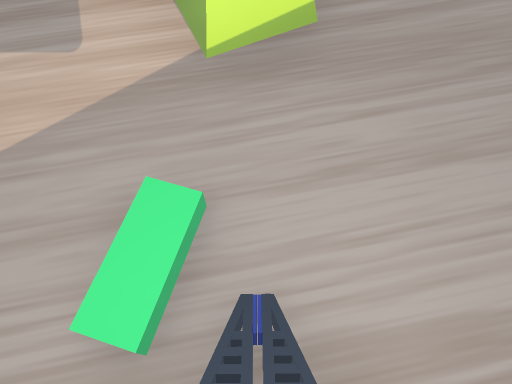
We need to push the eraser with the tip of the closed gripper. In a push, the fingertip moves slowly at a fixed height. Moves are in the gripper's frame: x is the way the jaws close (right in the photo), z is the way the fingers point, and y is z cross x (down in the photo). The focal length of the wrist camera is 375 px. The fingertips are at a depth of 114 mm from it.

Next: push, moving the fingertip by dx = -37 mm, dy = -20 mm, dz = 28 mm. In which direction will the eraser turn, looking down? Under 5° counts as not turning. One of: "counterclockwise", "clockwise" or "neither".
counterclockwise
